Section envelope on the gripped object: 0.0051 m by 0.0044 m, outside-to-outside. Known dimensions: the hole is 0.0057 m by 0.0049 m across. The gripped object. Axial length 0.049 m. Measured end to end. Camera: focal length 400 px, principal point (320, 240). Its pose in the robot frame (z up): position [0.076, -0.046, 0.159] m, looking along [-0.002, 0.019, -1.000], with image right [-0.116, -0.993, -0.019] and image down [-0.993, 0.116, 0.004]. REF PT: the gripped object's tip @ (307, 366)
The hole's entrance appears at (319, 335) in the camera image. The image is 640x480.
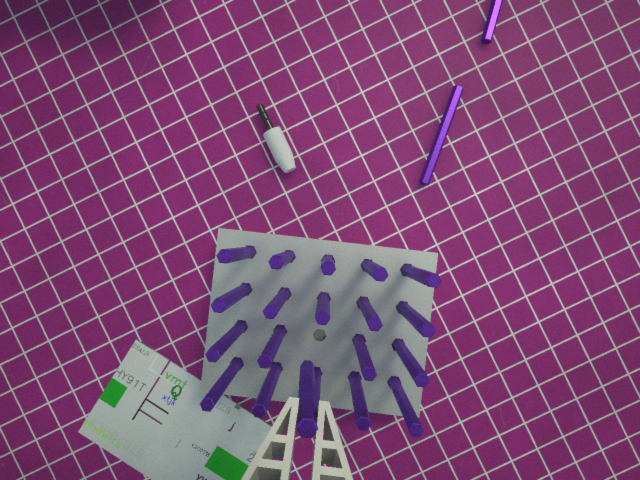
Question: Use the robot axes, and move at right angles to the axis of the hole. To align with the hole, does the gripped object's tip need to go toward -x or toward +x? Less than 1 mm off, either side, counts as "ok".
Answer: +x
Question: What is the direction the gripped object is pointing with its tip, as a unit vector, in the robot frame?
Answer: [-0.02, 0.05, -1.00]
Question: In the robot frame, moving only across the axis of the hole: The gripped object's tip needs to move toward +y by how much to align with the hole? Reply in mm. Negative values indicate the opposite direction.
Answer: -4.0
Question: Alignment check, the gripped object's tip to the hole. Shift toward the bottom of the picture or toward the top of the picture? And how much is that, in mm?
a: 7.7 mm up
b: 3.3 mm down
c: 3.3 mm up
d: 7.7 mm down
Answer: c
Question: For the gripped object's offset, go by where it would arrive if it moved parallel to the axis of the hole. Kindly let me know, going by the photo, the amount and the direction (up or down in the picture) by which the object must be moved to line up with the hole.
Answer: Up, 3.3 mm
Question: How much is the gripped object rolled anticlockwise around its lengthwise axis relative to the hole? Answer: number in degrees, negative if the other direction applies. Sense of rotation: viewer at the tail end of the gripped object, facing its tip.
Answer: 0
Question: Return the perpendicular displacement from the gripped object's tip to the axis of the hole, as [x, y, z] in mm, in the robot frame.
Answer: [2.8, -4.0, 0.0]
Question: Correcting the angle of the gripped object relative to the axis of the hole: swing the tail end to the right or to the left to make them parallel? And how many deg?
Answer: 3° left
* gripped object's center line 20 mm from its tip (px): (307, 385)
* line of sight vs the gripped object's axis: 16°
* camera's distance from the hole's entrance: 17.7 cm
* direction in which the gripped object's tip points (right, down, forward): [-0.03, 0.02, 1.00]
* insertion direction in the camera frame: [0.02, 0.00, 1.00]
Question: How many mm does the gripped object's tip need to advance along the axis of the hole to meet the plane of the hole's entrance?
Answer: Unclear from nearly end-on: roughly 25 to 44 mm. A look from the side would help.
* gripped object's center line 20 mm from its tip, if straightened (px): (304, 387)
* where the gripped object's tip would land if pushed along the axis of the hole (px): (311, 343)
